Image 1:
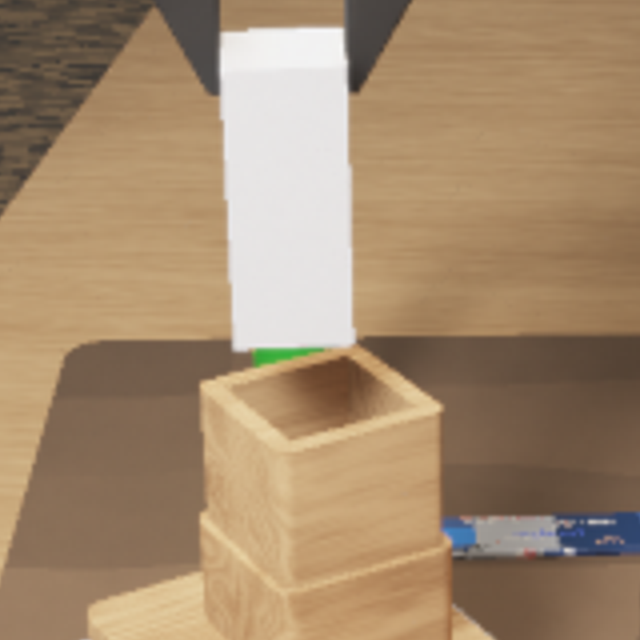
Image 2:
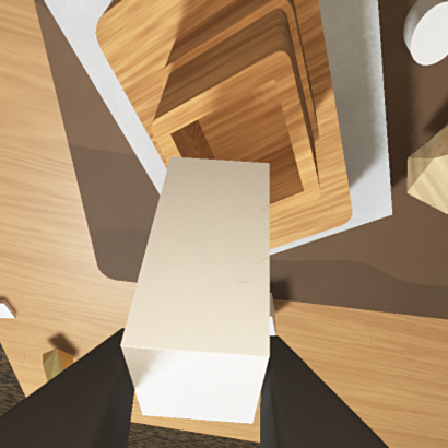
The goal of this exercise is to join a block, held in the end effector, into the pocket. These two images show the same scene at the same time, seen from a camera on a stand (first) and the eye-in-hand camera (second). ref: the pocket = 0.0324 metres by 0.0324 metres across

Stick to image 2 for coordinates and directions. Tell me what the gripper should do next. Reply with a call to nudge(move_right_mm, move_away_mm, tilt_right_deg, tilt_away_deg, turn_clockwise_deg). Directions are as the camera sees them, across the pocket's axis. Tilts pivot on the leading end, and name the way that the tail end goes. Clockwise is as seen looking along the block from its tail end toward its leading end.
nudge(5.4, -2.6, 0, 0, -27)
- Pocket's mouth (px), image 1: (319, 396)
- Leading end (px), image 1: (292, 323)
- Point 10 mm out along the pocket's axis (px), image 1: (318, 357)
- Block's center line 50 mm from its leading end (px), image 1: (284, 109)
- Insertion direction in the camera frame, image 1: [0.03, 0.88, 0.47]
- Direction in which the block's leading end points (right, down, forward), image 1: [0.03, 0.88, 0.47]
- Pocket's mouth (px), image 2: (240, 164)
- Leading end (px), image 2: (218, 206)
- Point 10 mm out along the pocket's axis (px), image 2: (239, 181)
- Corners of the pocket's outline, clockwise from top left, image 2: (170, 134), (274, 78), (304, 191), (216, 225)
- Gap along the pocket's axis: 19.6 mm
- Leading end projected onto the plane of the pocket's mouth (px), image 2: (222, 170)
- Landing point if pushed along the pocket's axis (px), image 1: (295, 402)
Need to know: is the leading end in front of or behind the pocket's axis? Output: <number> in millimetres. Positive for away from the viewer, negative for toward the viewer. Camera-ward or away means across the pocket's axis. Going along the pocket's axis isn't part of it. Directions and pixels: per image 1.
-2.4
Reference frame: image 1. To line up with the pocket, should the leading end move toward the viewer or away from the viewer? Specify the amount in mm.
Away, 2.4 mm
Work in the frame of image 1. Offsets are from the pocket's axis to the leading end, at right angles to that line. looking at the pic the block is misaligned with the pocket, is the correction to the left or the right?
to the right
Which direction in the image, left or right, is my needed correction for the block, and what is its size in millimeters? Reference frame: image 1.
Right, 5.5 mm
